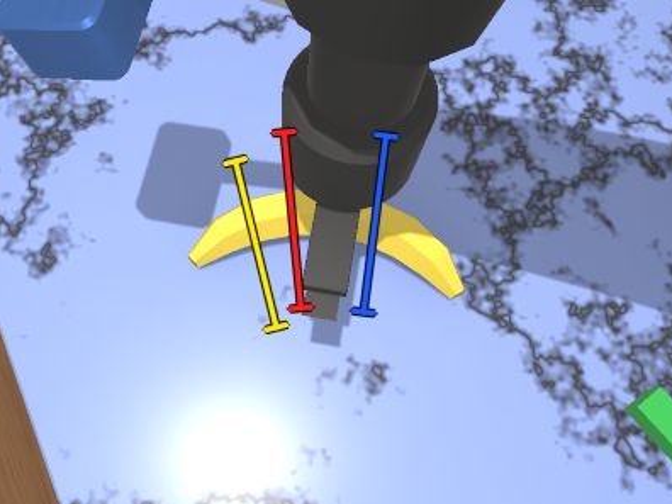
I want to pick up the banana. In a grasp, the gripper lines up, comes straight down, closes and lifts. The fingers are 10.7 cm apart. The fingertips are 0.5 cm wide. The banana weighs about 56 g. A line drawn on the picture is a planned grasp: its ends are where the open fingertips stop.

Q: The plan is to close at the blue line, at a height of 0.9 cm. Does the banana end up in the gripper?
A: Yes
